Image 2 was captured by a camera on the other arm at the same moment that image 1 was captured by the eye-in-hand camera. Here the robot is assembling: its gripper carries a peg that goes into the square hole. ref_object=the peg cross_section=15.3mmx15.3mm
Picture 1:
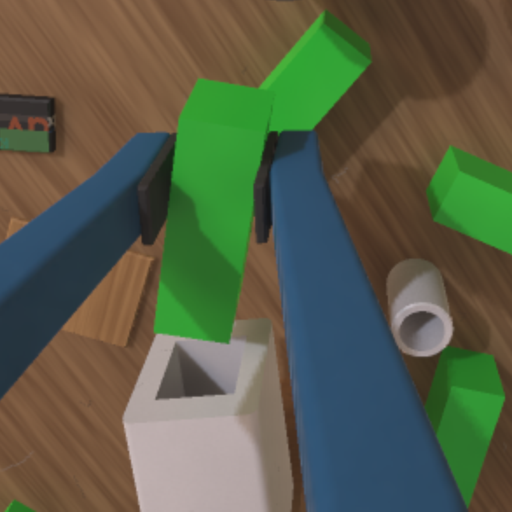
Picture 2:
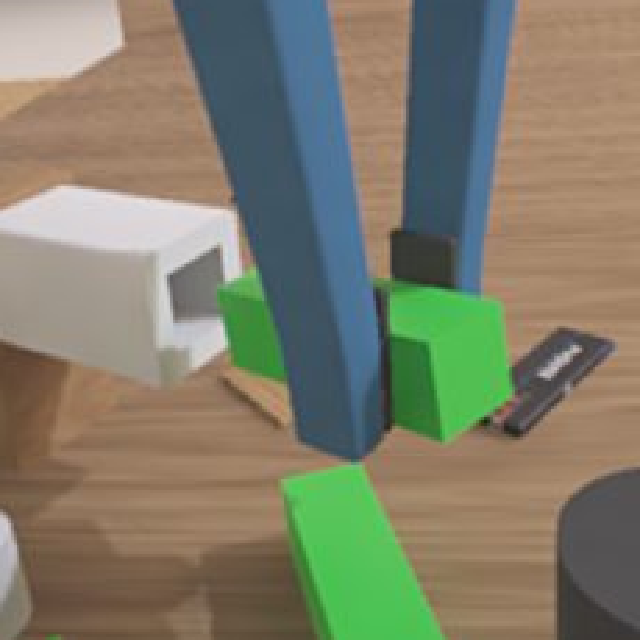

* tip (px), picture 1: x=200, y=308
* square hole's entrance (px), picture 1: x=203, y=365
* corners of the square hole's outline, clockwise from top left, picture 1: x=175, y=341, x=246, y=335, x=234, y=393, x=154, y=399
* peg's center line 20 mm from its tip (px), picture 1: x=211, y=232
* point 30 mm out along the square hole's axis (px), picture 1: x=183, y=241
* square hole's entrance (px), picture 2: x=199, y=297
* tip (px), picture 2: x=257, y=311
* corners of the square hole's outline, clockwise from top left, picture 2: x=165, y=275, x=220, y=242, x=230, y=318, x=178, y=354
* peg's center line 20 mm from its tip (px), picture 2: x=330, y=332
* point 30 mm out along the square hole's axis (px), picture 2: x=334, y=327
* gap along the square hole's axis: 15 mm
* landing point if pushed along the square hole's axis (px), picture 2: x=194, y=298
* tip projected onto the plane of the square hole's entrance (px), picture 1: x=209, y=367
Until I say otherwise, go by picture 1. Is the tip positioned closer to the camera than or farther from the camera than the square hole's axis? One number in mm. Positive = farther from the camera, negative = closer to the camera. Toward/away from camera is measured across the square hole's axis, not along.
-1
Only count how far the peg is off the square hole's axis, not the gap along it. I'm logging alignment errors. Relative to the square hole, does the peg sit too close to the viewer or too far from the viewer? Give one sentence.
It sits too close to the viewer.
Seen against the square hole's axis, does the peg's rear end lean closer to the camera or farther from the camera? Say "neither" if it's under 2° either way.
closer
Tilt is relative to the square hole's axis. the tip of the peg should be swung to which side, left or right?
right
